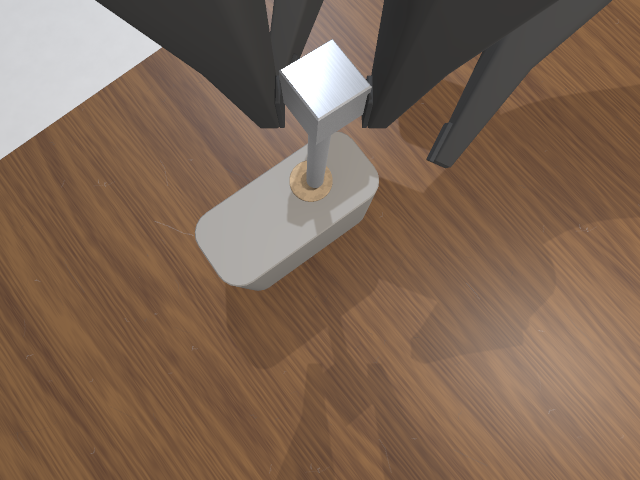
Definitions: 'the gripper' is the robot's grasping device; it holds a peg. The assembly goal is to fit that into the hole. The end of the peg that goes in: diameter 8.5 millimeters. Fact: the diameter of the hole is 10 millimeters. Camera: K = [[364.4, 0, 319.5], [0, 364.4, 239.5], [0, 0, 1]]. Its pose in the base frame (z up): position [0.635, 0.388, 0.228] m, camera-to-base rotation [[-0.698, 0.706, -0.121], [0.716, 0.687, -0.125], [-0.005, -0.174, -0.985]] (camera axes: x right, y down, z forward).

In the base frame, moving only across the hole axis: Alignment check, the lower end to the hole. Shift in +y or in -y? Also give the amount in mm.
-y, 1 mm
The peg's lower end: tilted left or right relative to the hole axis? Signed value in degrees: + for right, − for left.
-3
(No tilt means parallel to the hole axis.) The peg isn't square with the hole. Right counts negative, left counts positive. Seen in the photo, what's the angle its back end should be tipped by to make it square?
3°
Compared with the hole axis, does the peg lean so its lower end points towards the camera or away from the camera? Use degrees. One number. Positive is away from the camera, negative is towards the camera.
-1
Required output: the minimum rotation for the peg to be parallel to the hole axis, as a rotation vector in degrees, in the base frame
[1, 3, 0]
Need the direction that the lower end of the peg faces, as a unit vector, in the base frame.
[0.06, -0.02, -1.00]
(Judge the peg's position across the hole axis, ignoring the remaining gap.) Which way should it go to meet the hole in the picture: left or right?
Left
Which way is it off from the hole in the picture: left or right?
Right
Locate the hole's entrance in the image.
(310, 180)
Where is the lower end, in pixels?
(314, 179)
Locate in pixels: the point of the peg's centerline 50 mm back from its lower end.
(320, 129)
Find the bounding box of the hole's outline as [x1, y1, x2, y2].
[300, 170, 320, 189]
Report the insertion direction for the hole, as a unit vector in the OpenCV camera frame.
[0.01, 0.17, 0.98]
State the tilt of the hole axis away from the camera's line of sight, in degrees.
19°
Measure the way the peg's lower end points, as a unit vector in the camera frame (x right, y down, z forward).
[-0.05, 0.20, 0.98]
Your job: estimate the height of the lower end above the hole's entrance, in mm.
0 mm
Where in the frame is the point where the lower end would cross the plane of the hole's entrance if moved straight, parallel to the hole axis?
(315, 180)
